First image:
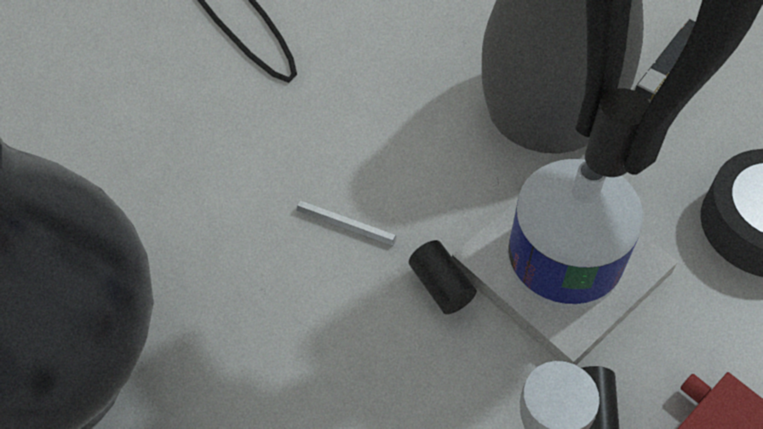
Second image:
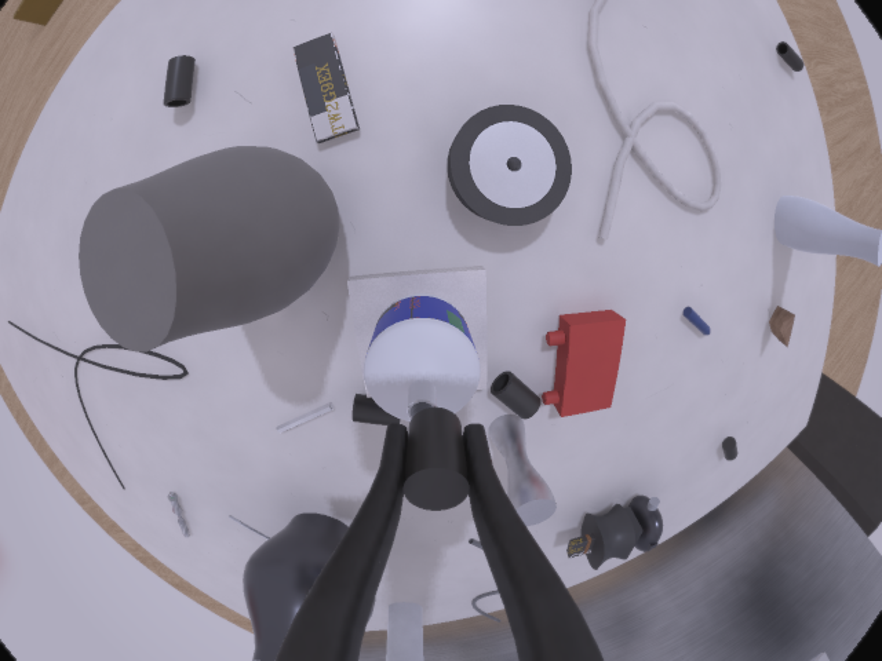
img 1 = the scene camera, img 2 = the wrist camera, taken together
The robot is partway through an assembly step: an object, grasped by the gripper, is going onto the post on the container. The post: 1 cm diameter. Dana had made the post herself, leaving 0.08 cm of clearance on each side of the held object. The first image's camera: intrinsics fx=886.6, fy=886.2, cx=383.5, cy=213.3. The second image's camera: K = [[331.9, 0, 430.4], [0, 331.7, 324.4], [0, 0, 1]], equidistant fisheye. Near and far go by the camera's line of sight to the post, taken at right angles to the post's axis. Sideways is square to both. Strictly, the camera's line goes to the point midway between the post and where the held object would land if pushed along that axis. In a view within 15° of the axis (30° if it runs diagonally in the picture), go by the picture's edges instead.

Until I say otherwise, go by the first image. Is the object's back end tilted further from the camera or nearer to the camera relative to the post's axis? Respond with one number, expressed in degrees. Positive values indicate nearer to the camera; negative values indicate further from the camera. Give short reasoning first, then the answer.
Leading end at (608, 159)
20 mm back along its center line: (621, 119)
If it were straight, that would be at (620, 121)
The difference has a component of 2.6 px further from the camera
At about 2.36 px/mm, that's 2.6 / 2.36 = 1.1 mm
Its back end leans asin(1.1 / 20) = 3° that way, so its leading end points nearer to the camera
Answer: -3
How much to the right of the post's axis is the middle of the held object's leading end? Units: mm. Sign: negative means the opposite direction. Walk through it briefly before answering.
Leading end at (608, 159), post at (592, 171)
Gap along the axis ≈ 9.7 mm
Pushed straight on, it lands at (602, 176)
Its miss has a component of 11.1 px to the right
Scale that way ≈ 2.93 px/mm
Offset = 11.1 / 2.93 = 3.8 mm
Answer: 3.8
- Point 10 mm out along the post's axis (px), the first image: (598, 153)
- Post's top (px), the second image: (422, 412)
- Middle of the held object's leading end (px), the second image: (435, 428)
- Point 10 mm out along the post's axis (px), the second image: (422, 431)
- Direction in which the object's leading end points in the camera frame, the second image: [0.00, -0.33, 0.95]
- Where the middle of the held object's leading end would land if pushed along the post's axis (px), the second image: (434, 409)
